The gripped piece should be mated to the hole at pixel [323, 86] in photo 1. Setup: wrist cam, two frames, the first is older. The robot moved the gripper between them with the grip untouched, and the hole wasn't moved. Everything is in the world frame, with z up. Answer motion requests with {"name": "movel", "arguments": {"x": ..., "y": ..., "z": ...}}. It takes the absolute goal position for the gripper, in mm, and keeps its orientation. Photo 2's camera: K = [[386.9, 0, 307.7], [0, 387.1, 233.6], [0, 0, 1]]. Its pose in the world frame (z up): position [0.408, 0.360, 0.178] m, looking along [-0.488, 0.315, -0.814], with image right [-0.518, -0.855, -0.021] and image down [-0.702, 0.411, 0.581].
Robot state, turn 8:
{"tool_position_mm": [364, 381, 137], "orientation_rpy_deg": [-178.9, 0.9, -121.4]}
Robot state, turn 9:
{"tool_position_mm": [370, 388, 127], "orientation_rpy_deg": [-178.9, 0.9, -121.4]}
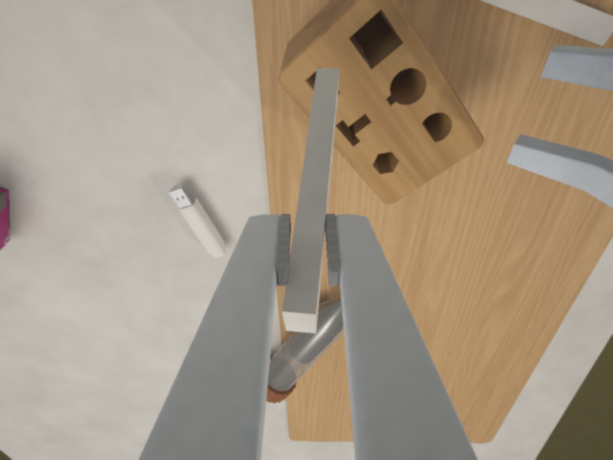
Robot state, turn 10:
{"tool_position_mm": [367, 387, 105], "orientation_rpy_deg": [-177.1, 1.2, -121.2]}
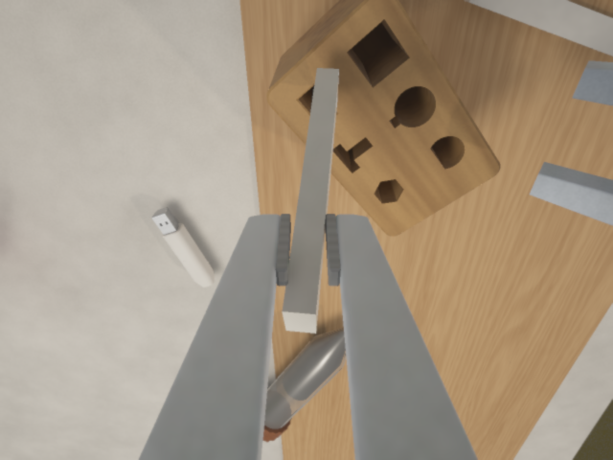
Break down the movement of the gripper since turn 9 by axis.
[-3, -1, -22]

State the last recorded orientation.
[-177.1, 1.2, -121.2]
